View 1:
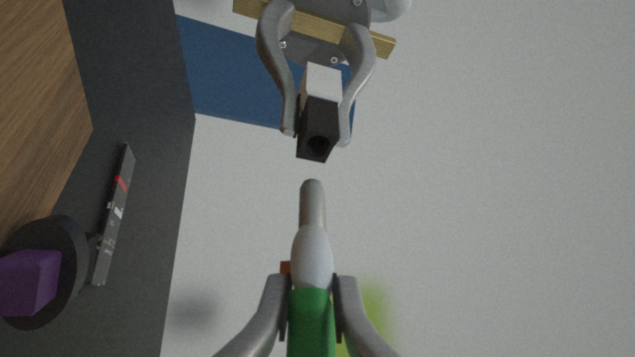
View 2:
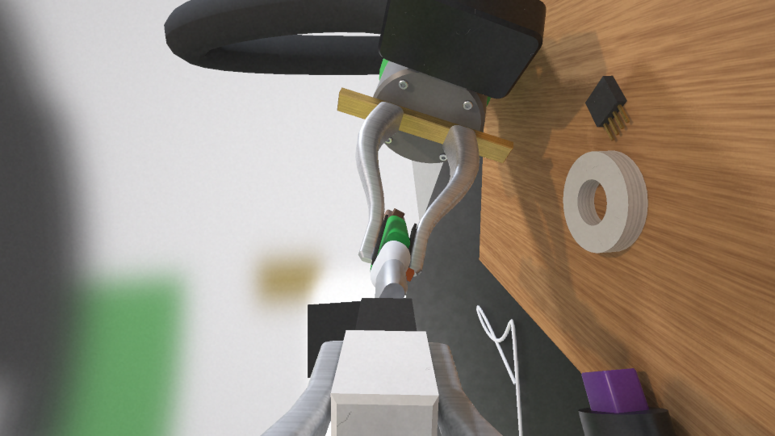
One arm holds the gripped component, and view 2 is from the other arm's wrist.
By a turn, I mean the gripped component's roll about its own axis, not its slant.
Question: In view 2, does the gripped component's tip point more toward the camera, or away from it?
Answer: Toward

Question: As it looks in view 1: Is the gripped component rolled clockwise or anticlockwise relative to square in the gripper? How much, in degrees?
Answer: 10° anticlockwise

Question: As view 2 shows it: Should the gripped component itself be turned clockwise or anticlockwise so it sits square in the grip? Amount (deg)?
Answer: 10° anticlockwise

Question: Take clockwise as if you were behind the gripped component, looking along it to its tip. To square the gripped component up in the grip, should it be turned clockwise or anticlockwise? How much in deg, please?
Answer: 10° clockwise

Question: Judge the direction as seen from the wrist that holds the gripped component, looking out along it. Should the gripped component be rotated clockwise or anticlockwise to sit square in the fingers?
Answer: Clockwise
